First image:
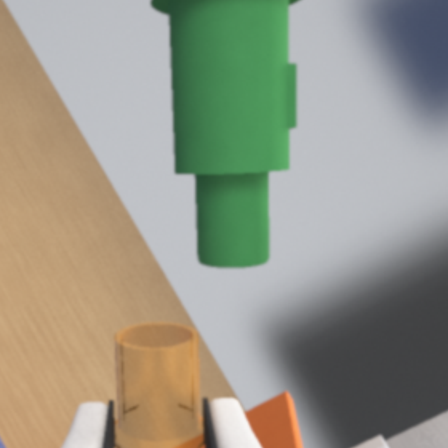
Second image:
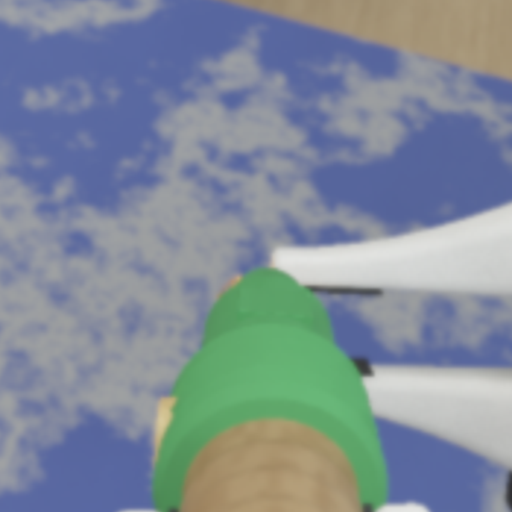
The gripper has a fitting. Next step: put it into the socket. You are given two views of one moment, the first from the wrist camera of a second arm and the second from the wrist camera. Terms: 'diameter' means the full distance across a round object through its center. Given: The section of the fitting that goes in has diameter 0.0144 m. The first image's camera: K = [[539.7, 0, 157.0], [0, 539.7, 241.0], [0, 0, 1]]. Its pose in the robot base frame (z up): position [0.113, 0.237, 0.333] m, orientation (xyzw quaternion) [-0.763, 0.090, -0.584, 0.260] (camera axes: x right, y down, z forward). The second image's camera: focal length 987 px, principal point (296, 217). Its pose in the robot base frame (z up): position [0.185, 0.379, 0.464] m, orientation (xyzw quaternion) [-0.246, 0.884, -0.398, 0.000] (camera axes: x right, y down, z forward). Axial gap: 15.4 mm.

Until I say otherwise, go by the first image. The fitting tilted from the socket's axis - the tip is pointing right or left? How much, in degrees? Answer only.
Right, 0.9 deg
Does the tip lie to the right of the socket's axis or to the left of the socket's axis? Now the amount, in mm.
Right, 15.9 mm
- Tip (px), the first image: (233, 260)
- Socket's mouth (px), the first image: (156, 334)
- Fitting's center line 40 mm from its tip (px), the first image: (228, 54)
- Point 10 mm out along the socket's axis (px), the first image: (155, 288)
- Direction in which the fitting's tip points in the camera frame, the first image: [0.04, 0.99, 0.16]
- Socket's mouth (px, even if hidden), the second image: (256, 350)
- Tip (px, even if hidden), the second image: (267, 302)
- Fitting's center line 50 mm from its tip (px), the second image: (269, 421)
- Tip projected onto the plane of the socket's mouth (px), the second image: (267, 278)
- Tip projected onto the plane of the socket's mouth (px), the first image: (233, 334)
